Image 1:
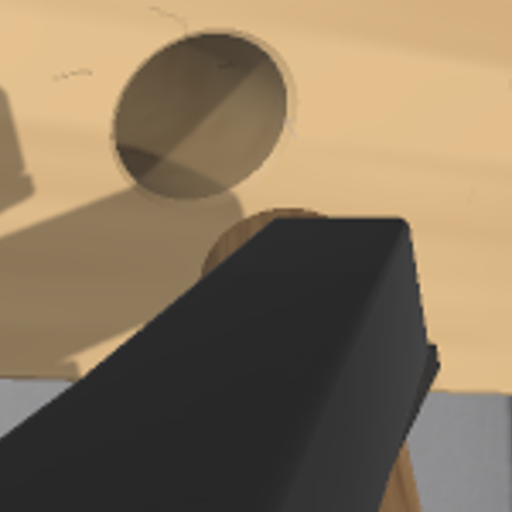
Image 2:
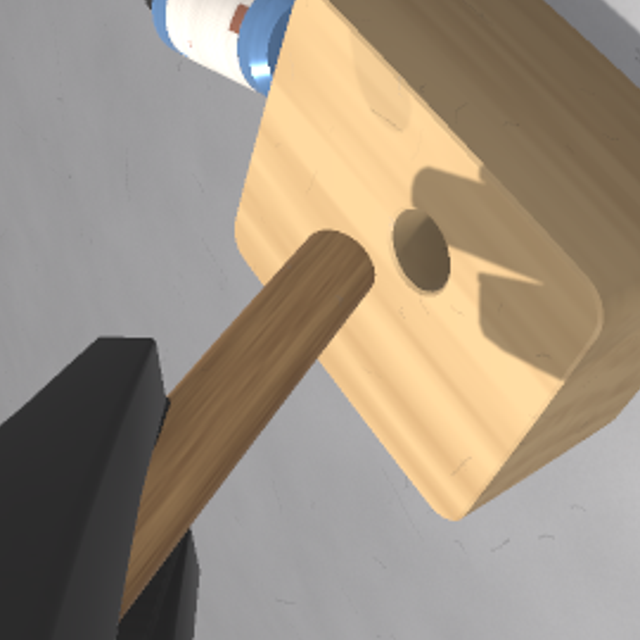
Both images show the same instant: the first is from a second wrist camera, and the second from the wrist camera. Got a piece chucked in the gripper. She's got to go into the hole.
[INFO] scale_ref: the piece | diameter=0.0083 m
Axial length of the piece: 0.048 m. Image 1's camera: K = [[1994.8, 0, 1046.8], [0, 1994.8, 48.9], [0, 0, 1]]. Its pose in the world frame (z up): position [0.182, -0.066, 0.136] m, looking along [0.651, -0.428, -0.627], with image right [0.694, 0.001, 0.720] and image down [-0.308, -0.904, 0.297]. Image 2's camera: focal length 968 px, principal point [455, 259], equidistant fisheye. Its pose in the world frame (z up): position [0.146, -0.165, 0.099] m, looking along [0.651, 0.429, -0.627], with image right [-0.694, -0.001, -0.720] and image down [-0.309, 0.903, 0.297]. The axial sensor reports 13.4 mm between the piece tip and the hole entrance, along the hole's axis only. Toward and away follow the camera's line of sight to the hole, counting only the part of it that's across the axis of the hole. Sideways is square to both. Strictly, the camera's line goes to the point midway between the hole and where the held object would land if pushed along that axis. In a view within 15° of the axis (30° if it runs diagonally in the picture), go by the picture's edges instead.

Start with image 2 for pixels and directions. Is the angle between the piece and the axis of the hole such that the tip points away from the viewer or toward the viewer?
Away
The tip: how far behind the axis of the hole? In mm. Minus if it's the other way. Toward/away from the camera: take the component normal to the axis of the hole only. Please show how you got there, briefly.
Image 2: tip at [338, 264], hole at [418, 251]
Image 1: tip at [285, 283], hole at [207, 119]
Let g be the gap along the axis, d the offset away from image 2's camera, and s the offset downward in image 2
s ≈ -1.9 mm
In image 2 it looks 8.1 mm out along the axis: 0.8 g + 0.6 d + 0.01 s = 8.1
In image 1 it looks 4.5 mm across the axis (down is positive): -0.99 d - 0.1 s = 4.5
Solving: g = 13.4 mm, d = -4.4 mm
Final answer: -4.4
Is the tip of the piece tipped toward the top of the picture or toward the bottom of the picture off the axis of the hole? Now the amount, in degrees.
Up, 21°
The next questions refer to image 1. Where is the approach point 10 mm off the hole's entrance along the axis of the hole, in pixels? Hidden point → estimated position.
[292, 179]
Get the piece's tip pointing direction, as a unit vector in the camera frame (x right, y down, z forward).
[-0.38, -0.23, 0.90]
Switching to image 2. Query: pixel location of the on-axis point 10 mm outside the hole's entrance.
[349, 278]
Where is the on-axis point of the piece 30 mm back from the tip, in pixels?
[174, 463]
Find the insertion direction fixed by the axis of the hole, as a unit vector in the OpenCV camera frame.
[0.72, -0.30, 0.63]
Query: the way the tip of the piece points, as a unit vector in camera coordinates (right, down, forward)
[0.38, -0.55, 0.75]
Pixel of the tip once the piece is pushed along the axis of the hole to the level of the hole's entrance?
[434, 227]
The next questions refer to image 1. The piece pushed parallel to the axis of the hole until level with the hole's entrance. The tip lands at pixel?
[172, 196]
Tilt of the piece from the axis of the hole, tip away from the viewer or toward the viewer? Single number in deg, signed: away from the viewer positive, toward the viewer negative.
22
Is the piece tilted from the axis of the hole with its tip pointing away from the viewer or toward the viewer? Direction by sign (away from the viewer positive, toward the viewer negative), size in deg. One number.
22
